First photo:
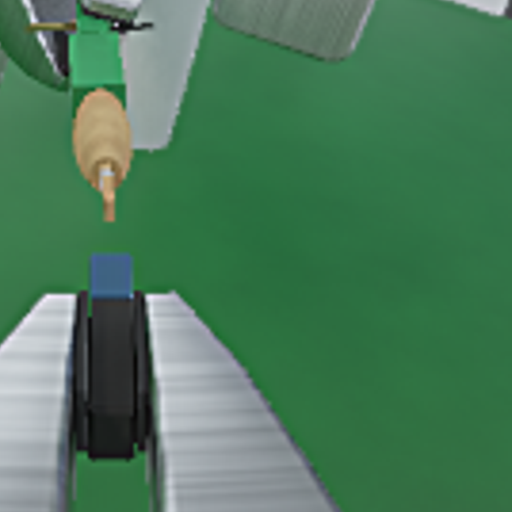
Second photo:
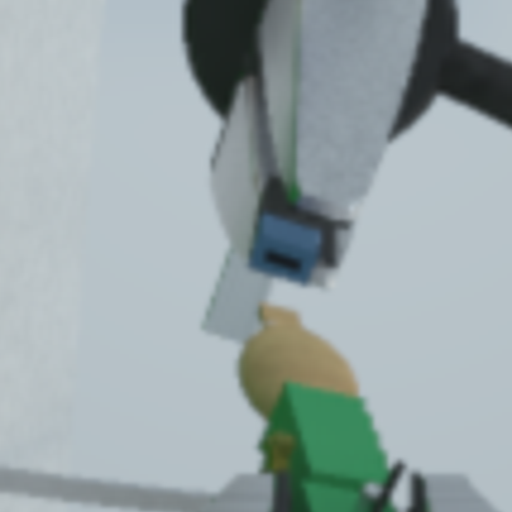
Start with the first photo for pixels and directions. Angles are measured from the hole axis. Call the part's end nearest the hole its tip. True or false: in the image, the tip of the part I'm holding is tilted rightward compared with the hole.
True
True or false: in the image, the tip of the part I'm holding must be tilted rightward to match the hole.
False
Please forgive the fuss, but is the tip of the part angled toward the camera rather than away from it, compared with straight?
No
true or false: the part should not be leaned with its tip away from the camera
true
